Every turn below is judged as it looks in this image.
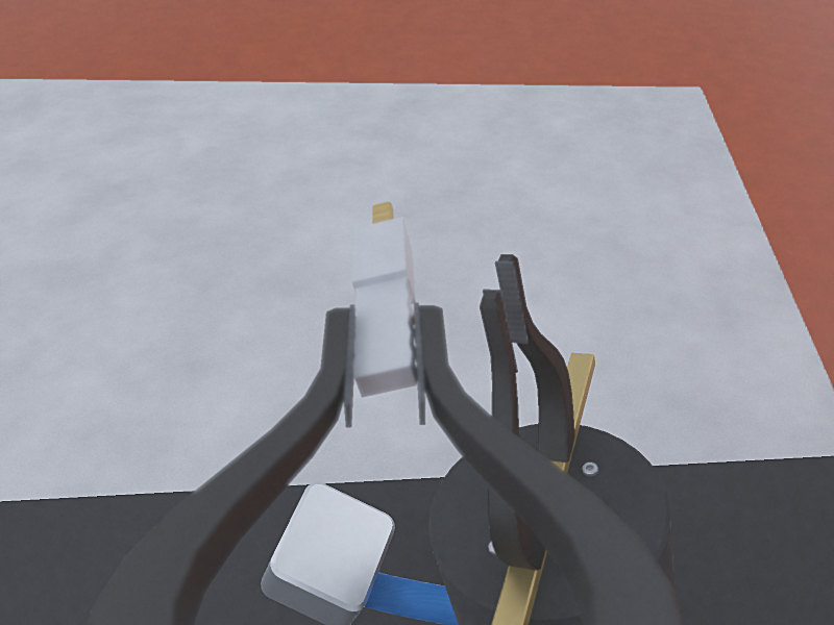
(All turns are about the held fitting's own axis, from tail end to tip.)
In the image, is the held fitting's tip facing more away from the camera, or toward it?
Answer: away

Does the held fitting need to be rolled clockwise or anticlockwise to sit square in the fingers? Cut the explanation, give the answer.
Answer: clockwise
